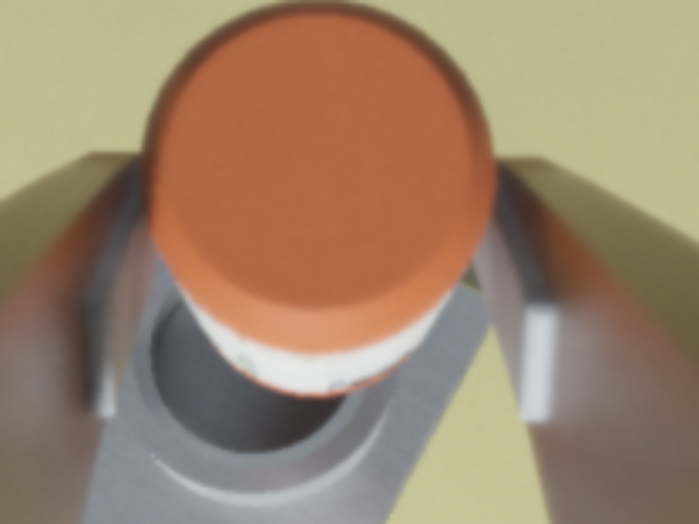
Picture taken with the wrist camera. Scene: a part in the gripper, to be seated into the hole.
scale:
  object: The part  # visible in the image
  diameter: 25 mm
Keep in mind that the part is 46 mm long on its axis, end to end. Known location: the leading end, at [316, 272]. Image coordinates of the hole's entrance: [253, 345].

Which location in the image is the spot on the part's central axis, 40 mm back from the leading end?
[317, 180]

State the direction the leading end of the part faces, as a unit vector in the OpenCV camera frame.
[-0.01, 0.21, 0.98]

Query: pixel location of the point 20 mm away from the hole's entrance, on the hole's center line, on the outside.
[244, 308]

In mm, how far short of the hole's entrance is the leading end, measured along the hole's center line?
Can't tell exactly when looking along the axis: about 29 to 48 mm. A look from the side would help.

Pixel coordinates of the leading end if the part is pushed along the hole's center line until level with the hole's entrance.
[319, 350]

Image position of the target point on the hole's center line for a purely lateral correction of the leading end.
[234, 266]

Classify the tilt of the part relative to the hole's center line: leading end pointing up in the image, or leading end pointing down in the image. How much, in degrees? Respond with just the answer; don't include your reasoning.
up, 5°

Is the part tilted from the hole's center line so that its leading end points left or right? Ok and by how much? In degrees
left, 1°
